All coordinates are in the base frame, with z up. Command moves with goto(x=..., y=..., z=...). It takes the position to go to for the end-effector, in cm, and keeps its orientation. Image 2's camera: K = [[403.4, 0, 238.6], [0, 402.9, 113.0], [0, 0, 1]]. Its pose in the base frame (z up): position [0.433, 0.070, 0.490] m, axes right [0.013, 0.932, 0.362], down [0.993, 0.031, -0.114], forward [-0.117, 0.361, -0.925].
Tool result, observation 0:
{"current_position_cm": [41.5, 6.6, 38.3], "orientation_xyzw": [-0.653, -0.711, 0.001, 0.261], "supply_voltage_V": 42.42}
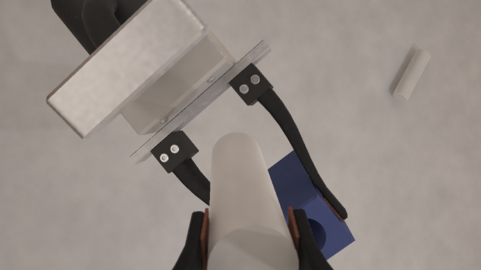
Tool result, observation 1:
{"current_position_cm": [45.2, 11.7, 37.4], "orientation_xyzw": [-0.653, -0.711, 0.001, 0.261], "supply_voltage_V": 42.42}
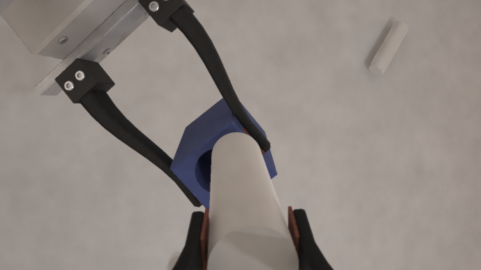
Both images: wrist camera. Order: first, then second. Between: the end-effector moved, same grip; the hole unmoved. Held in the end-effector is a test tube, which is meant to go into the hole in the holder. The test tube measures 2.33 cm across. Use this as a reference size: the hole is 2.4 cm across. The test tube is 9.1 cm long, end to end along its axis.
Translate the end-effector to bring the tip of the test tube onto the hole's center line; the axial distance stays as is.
goto(x=46.1, y=11.0, z=36.8)

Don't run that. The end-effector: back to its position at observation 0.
goto(x=41.5, y=6.6, z=38.3)
